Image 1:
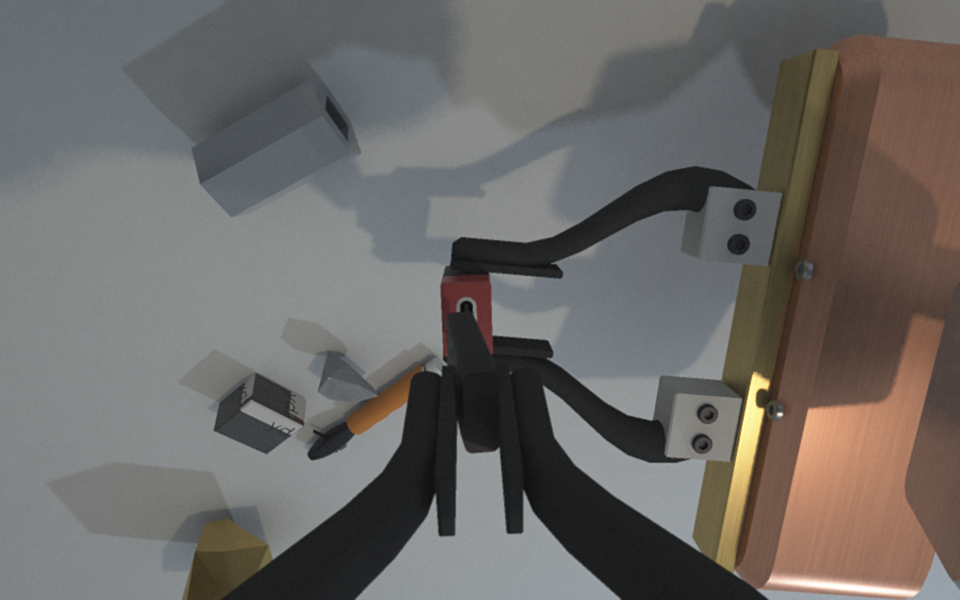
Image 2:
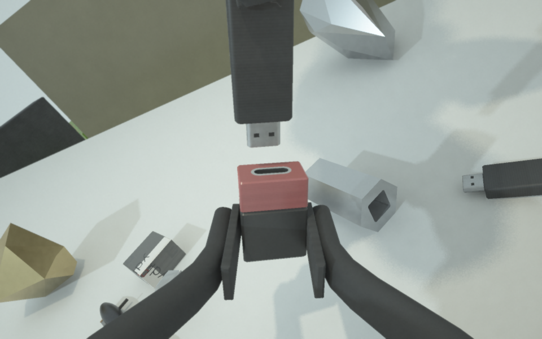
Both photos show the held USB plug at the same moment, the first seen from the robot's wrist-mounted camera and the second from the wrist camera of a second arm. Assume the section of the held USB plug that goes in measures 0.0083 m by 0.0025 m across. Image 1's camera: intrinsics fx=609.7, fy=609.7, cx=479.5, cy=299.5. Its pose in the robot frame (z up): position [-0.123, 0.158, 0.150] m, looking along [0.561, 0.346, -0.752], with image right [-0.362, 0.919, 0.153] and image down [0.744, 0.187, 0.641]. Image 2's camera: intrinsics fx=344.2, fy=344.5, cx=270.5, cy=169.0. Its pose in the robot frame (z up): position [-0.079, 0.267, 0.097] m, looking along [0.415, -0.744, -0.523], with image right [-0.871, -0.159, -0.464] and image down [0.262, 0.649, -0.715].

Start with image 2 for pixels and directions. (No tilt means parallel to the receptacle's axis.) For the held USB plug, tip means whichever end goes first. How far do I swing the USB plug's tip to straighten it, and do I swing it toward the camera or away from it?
6°, toward the camera

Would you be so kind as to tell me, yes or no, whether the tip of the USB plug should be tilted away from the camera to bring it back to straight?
No

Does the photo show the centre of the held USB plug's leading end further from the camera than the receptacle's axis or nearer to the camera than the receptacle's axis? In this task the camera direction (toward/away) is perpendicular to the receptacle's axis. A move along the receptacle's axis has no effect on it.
further

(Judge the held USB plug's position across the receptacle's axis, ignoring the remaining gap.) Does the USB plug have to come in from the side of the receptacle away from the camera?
Yes
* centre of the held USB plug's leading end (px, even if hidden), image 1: (457, 334)
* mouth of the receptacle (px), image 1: (466, 319)
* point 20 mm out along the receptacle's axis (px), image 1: (466, 346)
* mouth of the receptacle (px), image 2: (271, 171)
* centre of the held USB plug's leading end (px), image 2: (263, 145)
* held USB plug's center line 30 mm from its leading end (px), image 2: (259, 13)
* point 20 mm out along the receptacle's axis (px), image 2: (269, 91)
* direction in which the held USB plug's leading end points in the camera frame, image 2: [0.02, 0.87, 0.50]
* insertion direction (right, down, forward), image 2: [0.02, 0.91, 0.41]
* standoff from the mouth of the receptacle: 6 mm
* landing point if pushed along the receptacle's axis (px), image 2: (264, 168)
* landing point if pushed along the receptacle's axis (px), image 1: (458, 326)

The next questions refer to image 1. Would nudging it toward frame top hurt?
No

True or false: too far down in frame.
True
